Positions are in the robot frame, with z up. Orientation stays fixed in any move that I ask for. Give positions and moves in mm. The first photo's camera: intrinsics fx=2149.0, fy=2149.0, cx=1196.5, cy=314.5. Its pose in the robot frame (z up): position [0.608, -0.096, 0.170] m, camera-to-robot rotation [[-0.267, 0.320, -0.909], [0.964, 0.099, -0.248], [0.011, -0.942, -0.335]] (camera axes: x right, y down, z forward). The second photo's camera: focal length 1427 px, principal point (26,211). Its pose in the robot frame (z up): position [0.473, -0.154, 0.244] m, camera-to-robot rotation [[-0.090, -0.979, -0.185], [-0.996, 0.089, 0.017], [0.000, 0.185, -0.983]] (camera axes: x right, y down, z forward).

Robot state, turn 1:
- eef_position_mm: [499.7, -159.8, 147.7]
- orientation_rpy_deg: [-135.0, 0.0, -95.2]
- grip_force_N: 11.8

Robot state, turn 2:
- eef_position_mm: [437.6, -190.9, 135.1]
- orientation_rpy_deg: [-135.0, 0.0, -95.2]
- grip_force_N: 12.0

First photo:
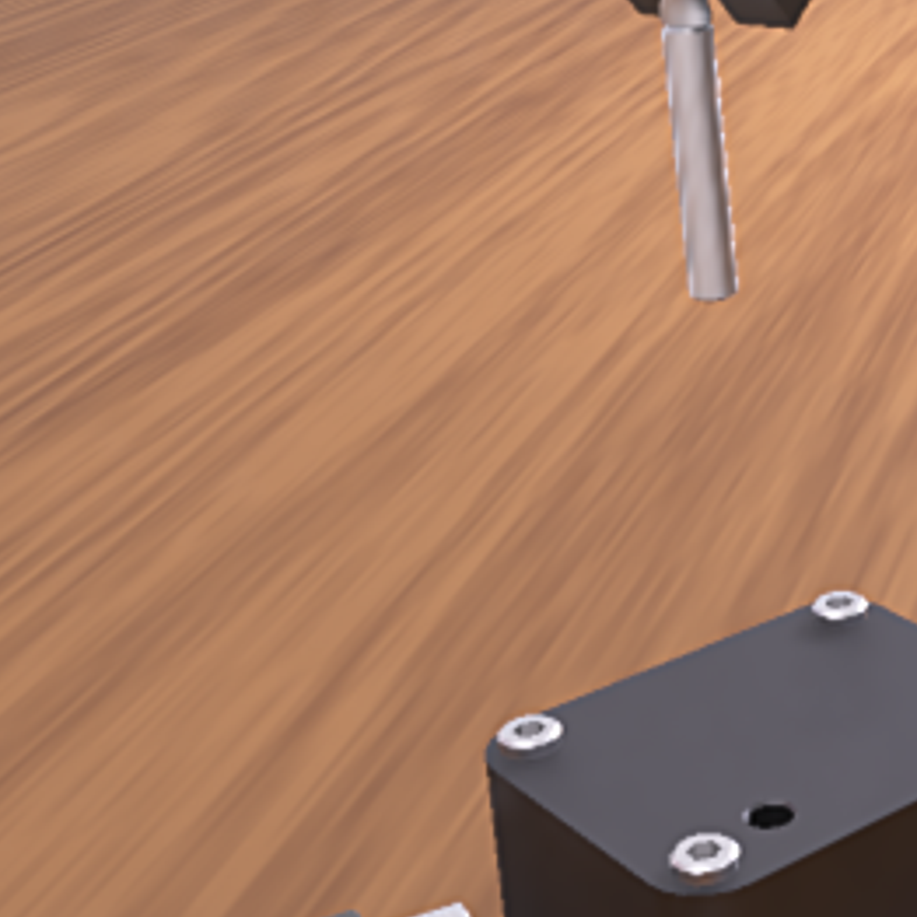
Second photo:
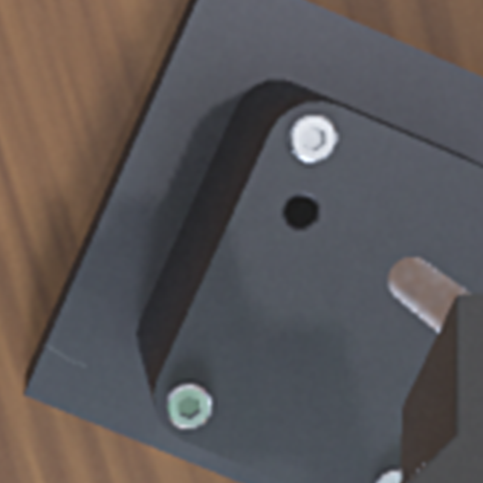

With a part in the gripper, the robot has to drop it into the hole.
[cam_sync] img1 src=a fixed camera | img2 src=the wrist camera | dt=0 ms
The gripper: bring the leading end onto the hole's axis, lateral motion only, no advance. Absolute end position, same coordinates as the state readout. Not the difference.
[433.3, -190.9, 135.1]
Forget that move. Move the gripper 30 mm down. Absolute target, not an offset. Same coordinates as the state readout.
[437.6, -190.9, 105.1]
